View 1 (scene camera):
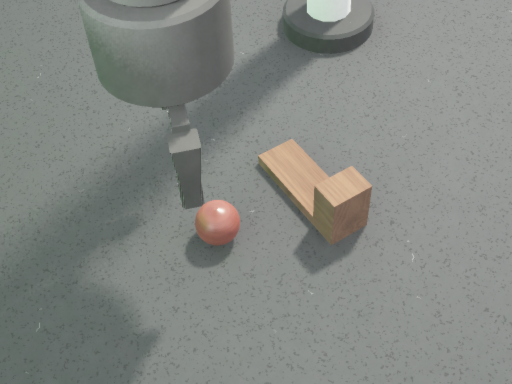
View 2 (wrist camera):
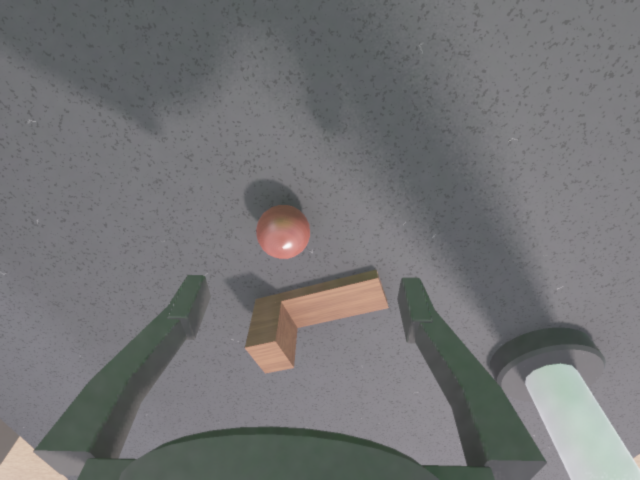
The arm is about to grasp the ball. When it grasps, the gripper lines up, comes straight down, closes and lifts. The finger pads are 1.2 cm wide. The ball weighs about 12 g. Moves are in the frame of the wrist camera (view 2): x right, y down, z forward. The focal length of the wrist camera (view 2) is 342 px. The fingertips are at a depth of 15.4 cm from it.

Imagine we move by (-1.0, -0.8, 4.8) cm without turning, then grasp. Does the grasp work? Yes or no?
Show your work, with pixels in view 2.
Open fingertips: (218, 262) and (363, 263)
Their height above the table: 4.0 cm
Way in: clear.
Between the pads: nothing. They close 0.6 cm short of it.
Answer: No
